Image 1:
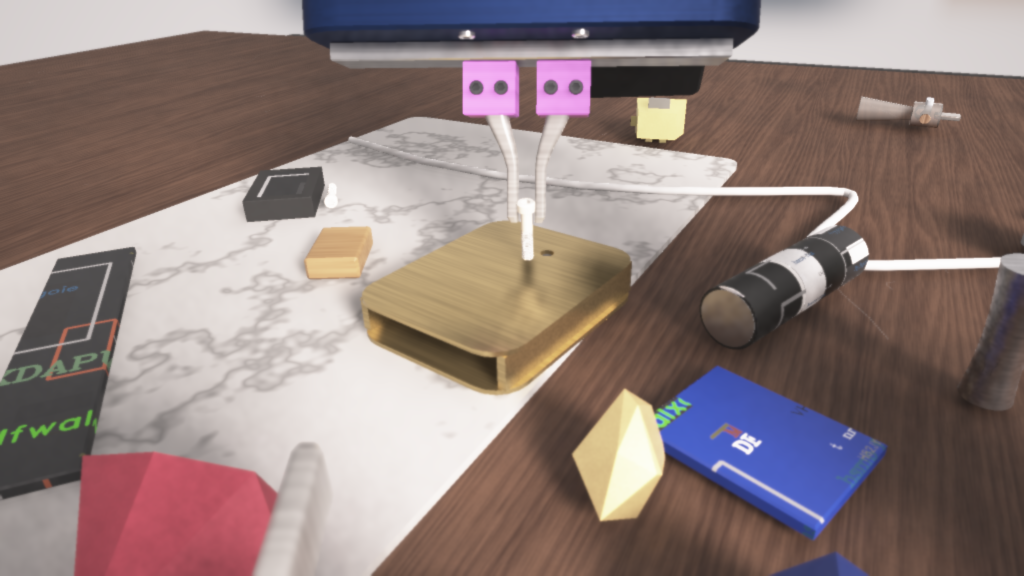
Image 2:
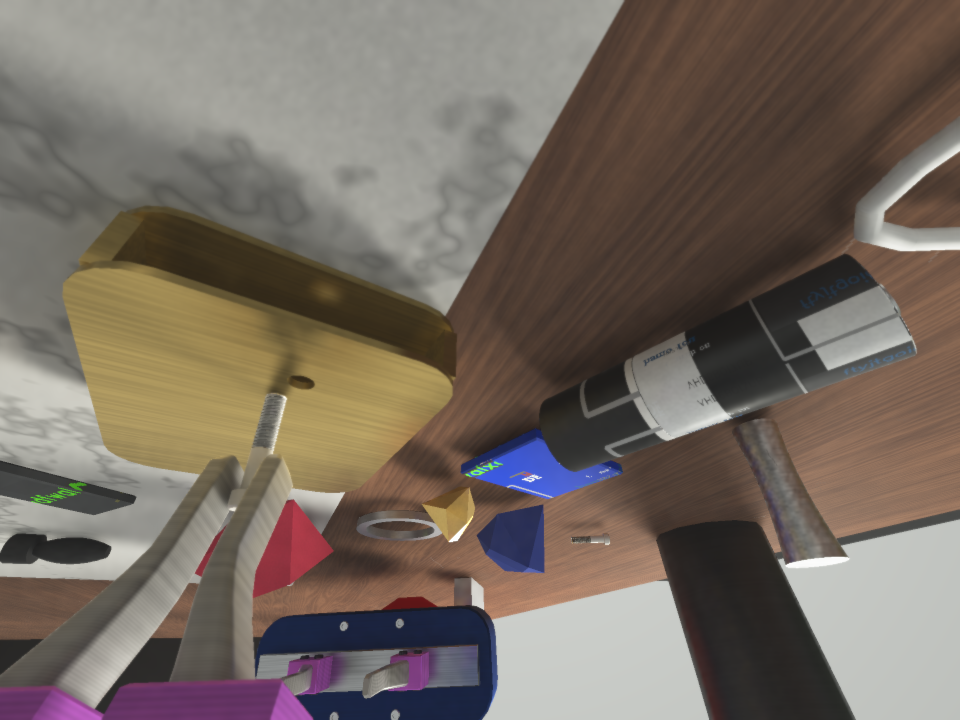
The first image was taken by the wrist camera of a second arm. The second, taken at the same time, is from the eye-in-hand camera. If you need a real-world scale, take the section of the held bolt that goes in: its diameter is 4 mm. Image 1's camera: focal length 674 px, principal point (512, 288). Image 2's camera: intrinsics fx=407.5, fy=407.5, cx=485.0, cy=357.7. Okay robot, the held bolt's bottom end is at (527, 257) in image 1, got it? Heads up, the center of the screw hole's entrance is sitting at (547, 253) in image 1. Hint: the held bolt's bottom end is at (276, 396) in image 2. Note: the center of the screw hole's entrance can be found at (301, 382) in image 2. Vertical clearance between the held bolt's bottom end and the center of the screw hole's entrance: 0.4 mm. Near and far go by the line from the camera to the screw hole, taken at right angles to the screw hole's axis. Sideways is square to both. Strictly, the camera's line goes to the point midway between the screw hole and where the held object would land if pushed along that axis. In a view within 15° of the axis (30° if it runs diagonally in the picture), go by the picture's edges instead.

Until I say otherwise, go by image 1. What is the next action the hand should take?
Tilt the held bolt's back end 6.5 deg further from the camera, pivoting on its tip. Shift the held bolt 0.69 cm to the right and 0.41 cm further from the camera. Then slide it straight in.
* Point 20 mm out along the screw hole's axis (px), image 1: (547, 201)
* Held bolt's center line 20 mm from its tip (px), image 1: (525, 207)
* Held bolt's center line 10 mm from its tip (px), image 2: (263, 444)
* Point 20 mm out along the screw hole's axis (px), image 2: (272, 482)
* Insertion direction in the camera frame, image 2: [-0.03, -0.80, 0.60]
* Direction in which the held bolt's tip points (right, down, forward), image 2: [-0.02, -0.86, 0.50]
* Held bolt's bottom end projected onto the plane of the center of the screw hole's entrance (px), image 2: (276, 395)
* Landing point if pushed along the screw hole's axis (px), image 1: (527, 258)

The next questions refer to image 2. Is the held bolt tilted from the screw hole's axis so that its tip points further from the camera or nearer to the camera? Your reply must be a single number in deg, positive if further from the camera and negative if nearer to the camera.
-6.0

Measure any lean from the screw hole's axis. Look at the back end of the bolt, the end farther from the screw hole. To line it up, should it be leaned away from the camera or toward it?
Toward it

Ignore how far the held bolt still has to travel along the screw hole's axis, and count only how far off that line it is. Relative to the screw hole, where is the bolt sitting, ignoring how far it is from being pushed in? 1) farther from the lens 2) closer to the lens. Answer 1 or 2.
1

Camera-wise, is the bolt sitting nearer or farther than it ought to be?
farther
